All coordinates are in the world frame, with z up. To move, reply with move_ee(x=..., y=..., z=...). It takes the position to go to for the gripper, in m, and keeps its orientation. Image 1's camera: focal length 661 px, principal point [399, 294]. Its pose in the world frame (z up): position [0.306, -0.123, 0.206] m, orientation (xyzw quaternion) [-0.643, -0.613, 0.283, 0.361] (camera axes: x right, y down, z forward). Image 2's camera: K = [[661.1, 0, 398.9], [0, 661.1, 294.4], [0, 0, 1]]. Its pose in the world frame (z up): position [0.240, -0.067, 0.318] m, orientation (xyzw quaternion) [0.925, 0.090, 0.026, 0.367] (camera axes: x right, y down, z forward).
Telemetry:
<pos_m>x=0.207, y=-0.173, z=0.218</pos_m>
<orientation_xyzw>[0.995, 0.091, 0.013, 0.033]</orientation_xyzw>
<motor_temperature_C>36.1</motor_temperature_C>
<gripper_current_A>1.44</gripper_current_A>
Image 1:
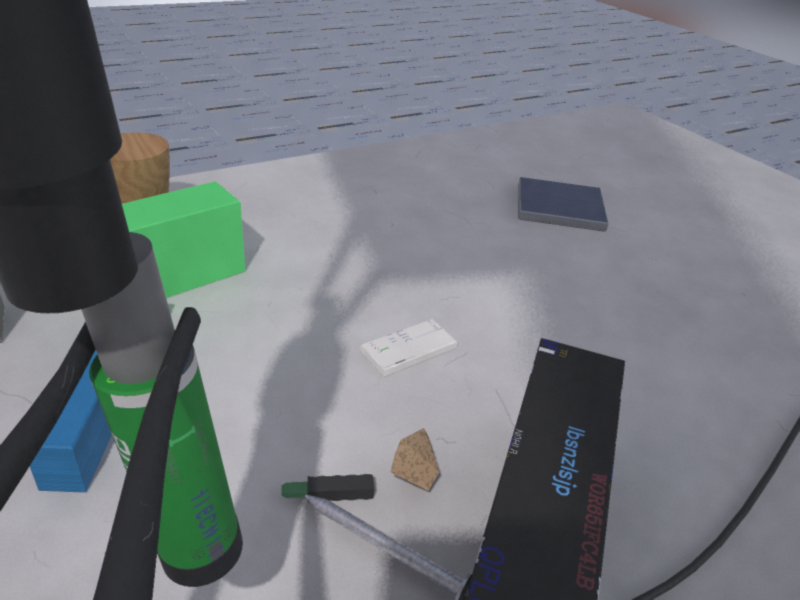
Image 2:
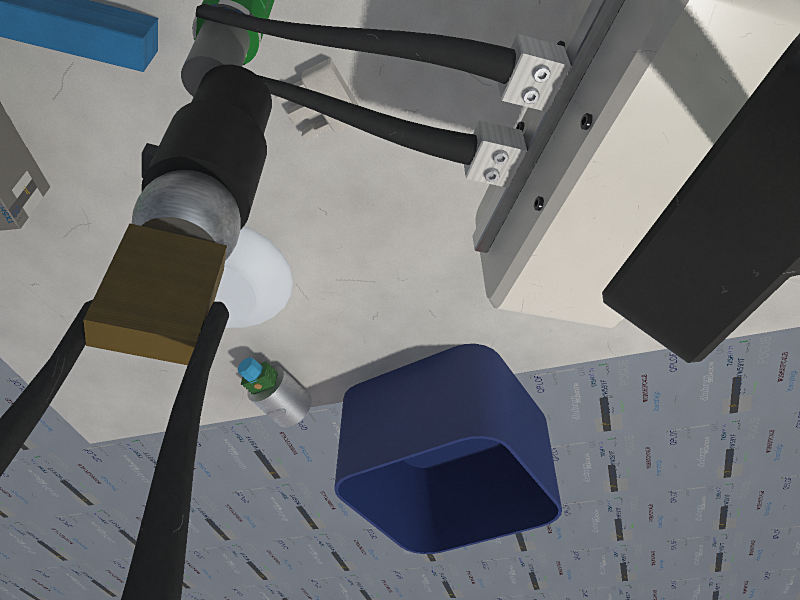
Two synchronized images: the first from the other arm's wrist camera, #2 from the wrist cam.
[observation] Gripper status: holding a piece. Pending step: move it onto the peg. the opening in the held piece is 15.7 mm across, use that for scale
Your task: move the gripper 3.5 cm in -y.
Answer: move_ee(x=0.207, y=-0.208, z=0.218)
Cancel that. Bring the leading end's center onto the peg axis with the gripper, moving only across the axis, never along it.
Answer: move_ee(x=0.199, y=-0.169, z=0.218)
